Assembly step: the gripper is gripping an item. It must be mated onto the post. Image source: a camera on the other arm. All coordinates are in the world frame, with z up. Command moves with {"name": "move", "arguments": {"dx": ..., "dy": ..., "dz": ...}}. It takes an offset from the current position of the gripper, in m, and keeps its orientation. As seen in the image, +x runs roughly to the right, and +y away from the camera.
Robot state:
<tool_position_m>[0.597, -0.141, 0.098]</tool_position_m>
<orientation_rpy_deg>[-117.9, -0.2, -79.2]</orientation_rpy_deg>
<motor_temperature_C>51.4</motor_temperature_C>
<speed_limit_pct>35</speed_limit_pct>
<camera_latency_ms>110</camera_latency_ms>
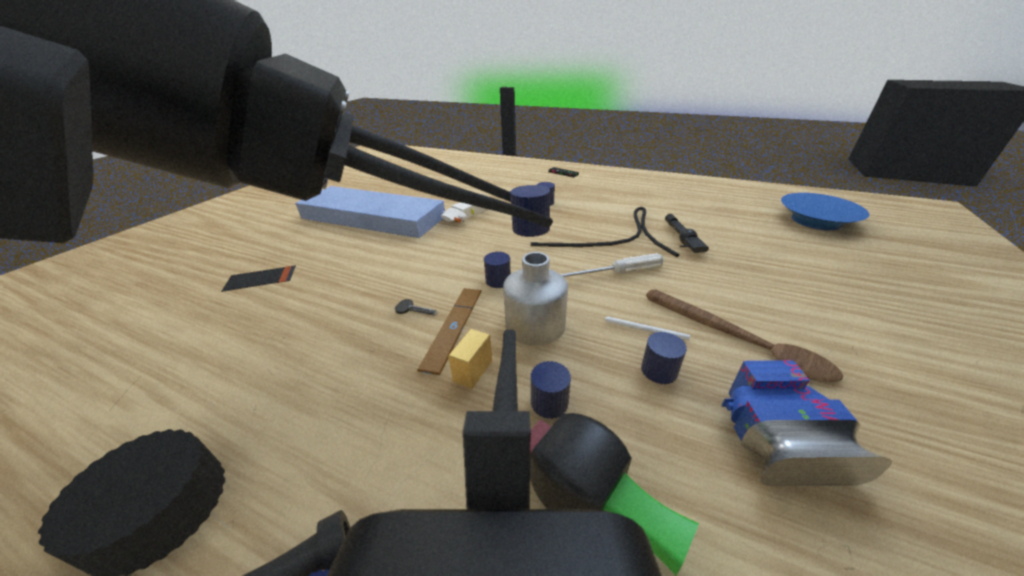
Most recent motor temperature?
51.4 C
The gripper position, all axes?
[0.597, -0.141, 0.098]
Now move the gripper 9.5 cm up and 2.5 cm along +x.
{"name": "move", "arguments": {"dx": 0.025, "dy": 0.000, "dz": 0.095}}
